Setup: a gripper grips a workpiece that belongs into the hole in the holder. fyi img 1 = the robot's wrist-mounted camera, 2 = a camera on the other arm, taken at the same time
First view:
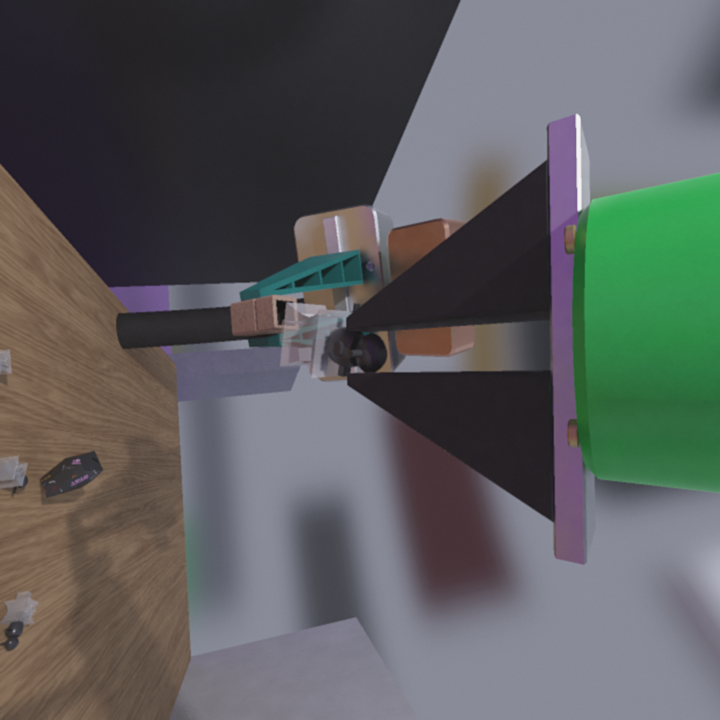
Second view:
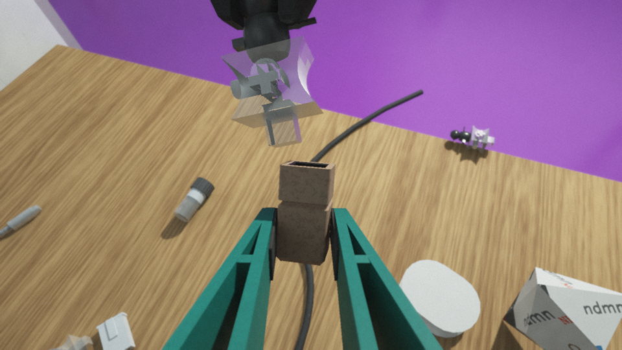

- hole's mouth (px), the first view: (285, 313)
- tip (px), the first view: (289, 331)
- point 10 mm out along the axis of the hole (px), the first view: (306, 309)
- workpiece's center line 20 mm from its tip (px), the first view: (329, 342)
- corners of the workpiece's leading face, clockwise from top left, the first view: (282, 320), (298, 321), (296, 341), (279, 341)
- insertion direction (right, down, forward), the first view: [-0.82, 0.04, 0.57]
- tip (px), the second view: (285, 144)
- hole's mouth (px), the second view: (309, 164)
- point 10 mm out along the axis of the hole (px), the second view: (311, 123)
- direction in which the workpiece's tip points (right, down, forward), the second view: [0.18, 0.98, -0.02]
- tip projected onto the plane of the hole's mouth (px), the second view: (284, 160)
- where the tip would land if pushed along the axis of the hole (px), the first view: (280, 332)
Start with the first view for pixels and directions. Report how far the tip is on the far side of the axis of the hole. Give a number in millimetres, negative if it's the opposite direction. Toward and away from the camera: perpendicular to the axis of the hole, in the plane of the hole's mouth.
-4
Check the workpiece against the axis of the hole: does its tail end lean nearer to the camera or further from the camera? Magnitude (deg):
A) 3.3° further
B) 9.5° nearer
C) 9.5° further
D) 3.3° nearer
B
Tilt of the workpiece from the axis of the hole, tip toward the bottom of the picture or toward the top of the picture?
up
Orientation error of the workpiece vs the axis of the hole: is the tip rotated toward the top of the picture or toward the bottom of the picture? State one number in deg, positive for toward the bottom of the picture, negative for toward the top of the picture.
-14.1
